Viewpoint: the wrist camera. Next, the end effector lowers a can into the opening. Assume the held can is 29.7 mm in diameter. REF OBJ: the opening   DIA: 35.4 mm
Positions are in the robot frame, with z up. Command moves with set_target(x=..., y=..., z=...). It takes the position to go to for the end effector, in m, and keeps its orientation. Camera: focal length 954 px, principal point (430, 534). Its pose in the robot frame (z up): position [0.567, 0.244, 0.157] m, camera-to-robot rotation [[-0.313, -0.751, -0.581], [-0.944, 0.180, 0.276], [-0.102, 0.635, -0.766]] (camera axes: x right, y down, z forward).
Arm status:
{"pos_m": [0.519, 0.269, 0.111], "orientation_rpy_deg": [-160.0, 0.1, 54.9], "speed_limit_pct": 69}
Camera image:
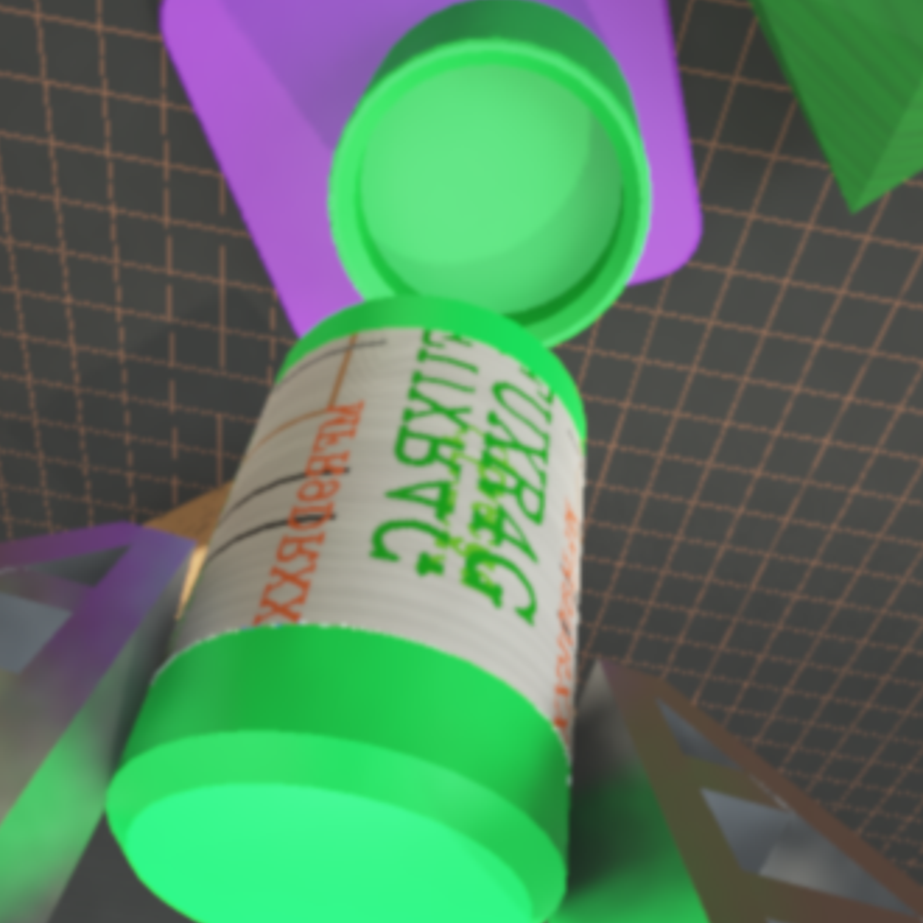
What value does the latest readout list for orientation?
[-160.0, 0.1, 54.9]

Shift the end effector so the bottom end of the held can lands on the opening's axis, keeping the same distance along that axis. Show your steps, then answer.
Now at [0.519, 0.269, 0.111]
Move by [0.002, -0.004, 0.000]
x: 0.519 + 0.002 = 0.521
y: 0.269 - 0.004 = 0.265
z: 0.111 + 0.000 = 0.111
=> set_target(x=0.521, y=0.265, z=0.111)

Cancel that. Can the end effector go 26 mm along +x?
set_target(x=0.545, y=0.269, z=0.111)
